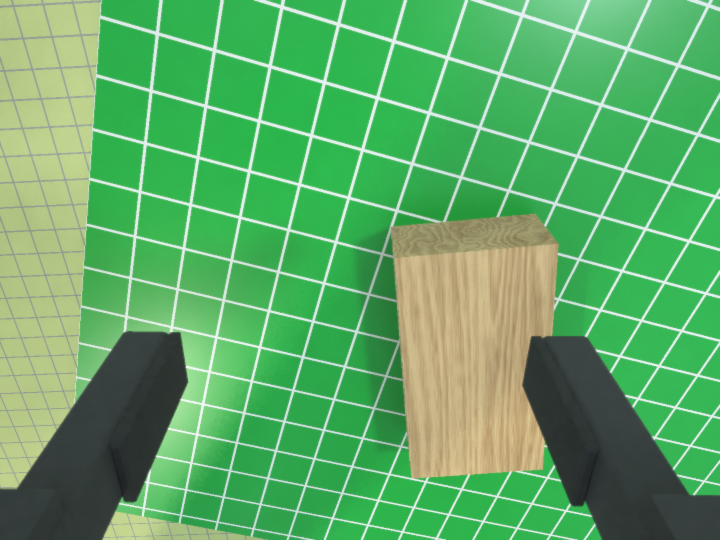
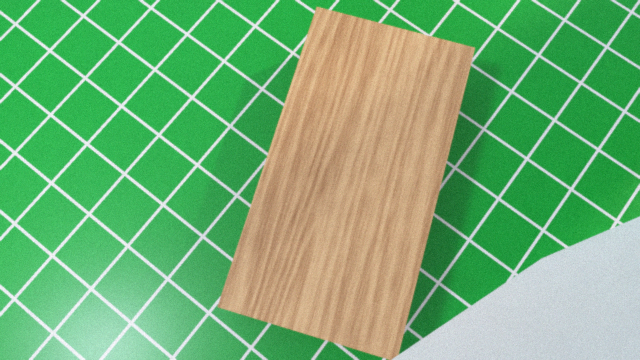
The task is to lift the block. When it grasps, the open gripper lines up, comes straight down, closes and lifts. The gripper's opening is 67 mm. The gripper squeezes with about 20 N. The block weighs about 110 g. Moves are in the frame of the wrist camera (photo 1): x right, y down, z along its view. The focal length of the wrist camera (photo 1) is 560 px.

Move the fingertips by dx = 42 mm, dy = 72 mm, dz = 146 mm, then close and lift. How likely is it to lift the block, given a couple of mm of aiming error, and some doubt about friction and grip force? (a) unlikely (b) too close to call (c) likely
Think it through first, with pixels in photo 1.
Open fingertips: (377, 465) and (523, 467)
Their height above the table: 19 mm
Way in: clear.
The fingers overlap it by 10 mm from their tips.
They only catch its edge, so the first finger pushes it aside.
Answer: a
